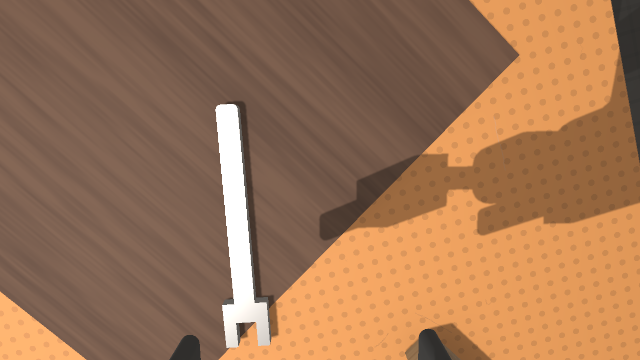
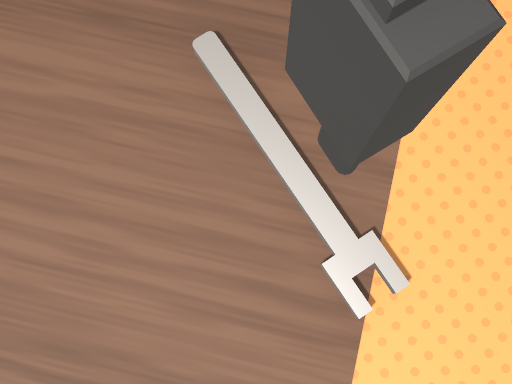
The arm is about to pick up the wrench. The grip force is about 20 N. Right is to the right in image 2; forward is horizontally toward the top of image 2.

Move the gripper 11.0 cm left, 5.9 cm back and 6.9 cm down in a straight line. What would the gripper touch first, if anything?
Nothing
